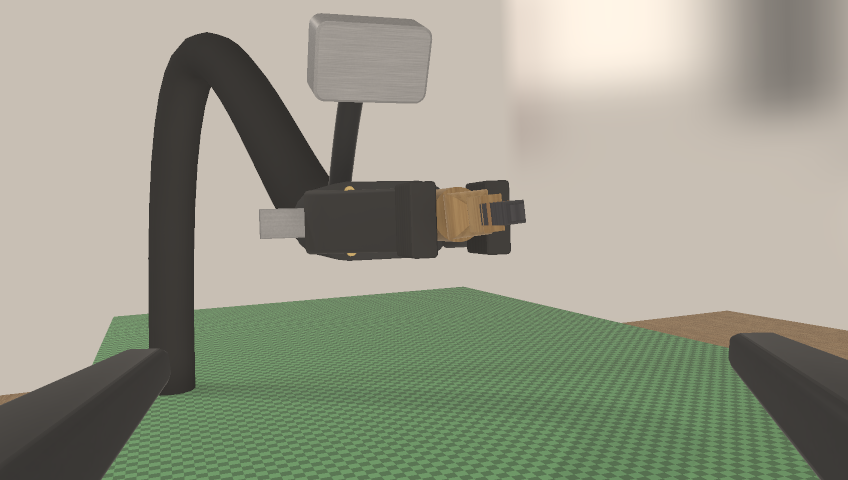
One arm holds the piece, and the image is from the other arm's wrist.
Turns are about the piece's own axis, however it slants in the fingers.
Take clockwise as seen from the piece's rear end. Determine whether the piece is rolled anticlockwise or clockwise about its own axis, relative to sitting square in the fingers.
clockwise

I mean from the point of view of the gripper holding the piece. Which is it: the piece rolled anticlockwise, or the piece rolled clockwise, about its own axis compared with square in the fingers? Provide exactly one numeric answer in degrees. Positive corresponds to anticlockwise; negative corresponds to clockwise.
-5

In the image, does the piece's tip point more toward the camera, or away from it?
toward
